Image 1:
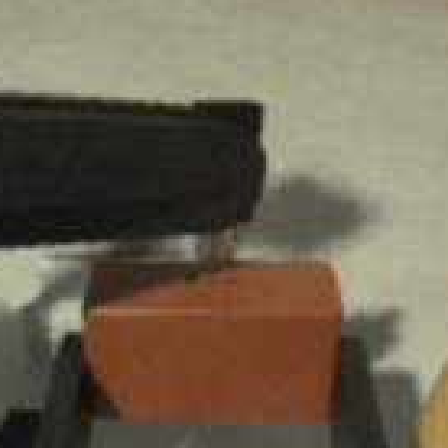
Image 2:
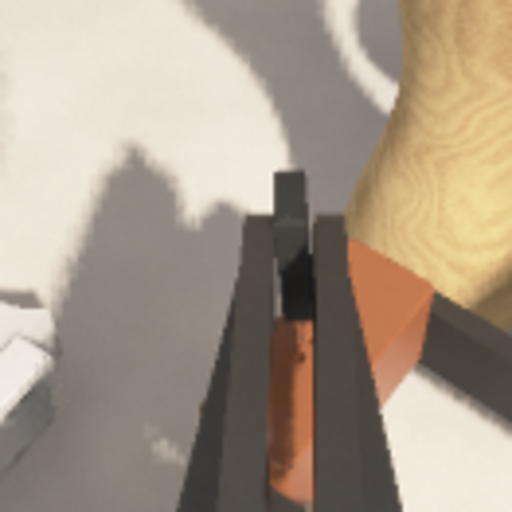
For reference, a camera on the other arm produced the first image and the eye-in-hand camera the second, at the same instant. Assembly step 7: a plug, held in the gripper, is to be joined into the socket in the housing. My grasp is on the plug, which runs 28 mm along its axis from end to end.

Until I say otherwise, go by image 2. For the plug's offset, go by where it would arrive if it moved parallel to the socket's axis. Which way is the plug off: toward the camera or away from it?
Away from the camera, 1.3 mm.
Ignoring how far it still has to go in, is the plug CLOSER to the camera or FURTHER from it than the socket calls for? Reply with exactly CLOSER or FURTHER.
FURTHER
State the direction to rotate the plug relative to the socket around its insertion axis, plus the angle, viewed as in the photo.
clockwise, 36°
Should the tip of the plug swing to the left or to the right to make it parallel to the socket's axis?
left
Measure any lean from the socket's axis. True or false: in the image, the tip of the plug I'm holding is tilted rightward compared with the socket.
True
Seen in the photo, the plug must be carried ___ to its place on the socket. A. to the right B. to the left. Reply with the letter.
A
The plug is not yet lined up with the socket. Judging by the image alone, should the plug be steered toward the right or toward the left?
Toward the right
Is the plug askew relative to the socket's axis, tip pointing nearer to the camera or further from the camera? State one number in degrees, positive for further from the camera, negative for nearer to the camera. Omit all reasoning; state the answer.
-9
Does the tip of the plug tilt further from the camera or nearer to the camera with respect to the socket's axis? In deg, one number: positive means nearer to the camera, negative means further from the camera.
9
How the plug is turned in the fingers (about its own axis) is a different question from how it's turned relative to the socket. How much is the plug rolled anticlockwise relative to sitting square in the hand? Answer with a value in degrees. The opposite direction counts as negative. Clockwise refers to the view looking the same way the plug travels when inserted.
0
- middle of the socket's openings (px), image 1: [213, 279]
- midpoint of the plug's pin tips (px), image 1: [213, 260]
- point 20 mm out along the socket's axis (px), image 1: [213, 171]
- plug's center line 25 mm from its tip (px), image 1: [227, 118]
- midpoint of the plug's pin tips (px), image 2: [301, 325]
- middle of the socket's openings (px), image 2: [313, 339]
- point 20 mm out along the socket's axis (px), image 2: [315, 267]
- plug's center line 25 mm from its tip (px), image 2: [290, 209]
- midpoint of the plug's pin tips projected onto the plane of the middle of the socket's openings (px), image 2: [300, 332]
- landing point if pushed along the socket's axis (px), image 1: [212, 272]
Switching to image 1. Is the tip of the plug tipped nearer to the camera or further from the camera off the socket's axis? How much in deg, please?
nearer, 8°
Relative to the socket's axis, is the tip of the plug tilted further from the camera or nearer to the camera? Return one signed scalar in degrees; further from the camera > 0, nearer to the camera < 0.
-8
